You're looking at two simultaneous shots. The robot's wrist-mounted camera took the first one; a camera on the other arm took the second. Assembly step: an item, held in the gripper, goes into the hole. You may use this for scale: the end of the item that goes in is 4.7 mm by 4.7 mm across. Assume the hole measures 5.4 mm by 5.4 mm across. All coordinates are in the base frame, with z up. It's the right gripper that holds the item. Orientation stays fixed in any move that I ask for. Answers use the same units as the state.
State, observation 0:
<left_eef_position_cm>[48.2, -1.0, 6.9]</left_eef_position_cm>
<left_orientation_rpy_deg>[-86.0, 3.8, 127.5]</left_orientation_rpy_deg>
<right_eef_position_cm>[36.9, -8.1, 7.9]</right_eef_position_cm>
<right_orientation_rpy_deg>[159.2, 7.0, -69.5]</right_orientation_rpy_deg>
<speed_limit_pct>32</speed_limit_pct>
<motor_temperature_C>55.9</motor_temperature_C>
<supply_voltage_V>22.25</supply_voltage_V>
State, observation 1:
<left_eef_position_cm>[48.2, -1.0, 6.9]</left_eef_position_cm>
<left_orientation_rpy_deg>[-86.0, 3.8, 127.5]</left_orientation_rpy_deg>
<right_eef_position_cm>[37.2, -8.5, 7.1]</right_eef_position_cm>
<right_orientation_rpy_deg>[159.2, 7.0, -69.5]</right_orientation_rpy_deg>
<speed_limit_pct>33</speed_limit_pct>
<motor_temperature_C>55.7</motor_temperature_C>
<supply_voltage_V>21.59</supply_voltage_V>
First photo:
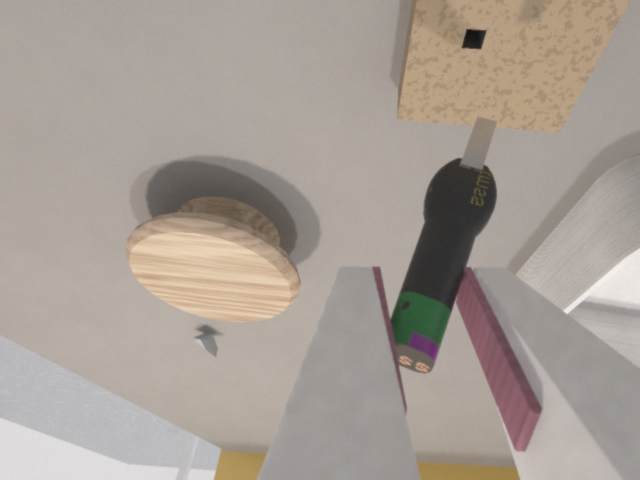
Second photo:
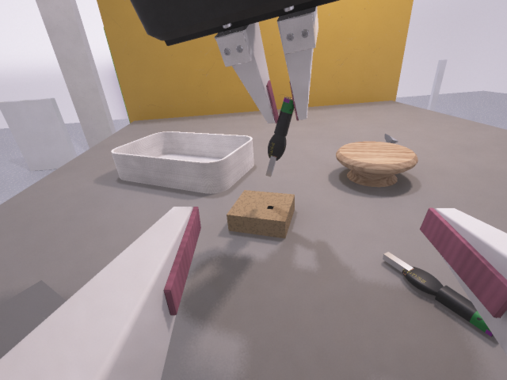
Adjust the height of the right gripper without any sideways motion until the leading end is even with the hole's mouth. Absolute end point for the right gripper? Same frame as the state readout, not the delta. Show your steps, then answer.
Now at [37.2, -8.5, 7.1]
Move by [0.0, 0.0, -2.8]
x: 37.2 + 0.0 = 37.2
y: -8.5 + 0.0 = -8.5
z: 7.1 - 2.8 = 4.3
So: [37.2, -8.5, 4.3]
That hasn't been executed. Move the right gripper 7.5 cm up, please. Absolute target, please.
[37.2, -8.5, 14.6]
